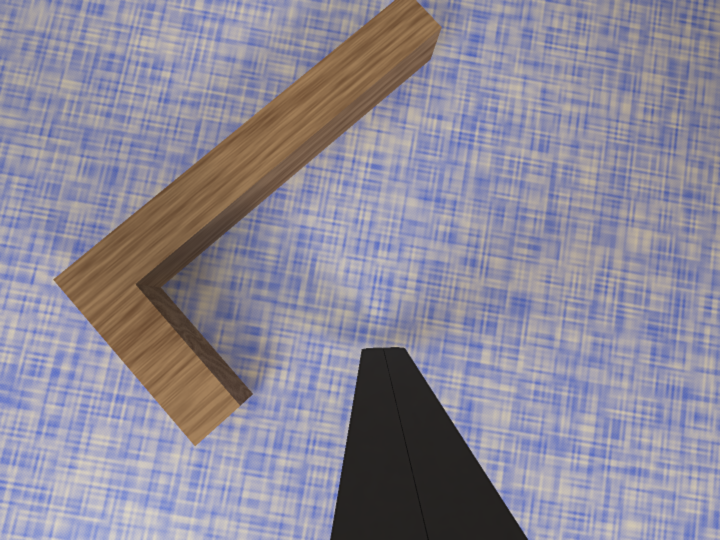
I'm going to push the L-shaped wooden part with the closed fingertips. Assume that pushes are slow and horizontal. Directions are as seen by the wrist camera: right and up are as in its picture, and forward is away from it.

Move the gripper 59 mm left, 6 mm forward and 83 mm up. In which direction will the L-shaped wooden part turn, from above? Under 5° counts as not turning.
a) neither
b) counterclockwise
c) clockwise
b
